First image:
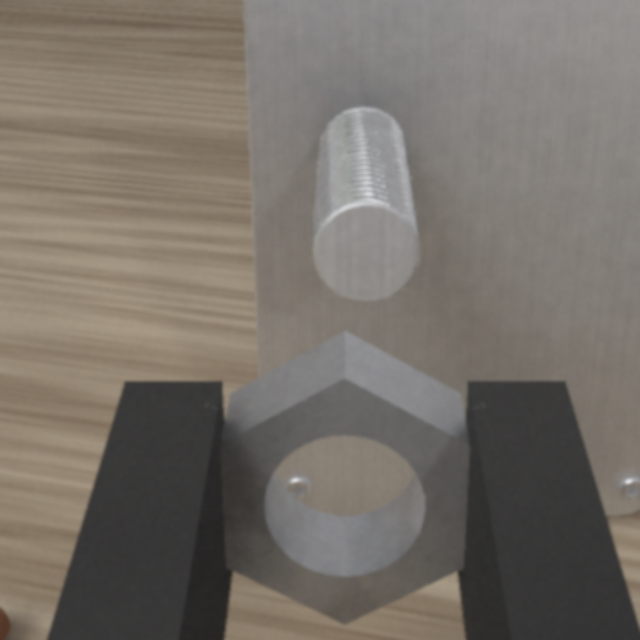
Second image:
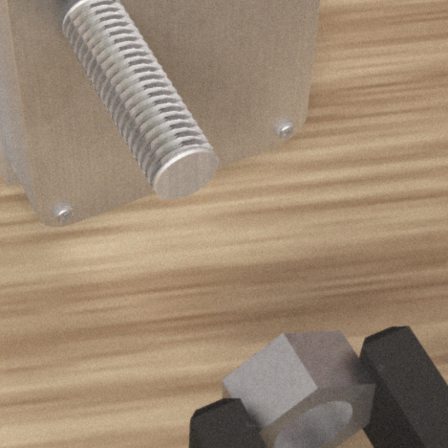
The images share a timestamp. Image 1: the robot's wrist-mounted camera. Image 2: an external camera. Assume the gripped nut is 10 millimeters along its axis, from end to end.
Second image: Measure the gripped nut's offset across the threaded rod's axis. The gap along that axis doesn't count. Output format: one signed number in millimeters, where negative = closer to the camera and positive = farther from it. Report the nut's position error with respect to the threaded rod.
3.4

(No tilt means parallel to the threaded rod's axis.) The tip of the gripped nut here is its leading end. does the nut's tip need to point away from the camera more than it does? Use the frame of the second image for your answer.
no

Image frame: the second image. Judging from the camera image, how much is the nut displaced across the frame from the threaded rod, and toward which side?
3.4 mm toward the left

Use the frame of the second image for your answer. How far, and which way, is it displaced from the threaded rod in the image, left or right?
3.4 mm left
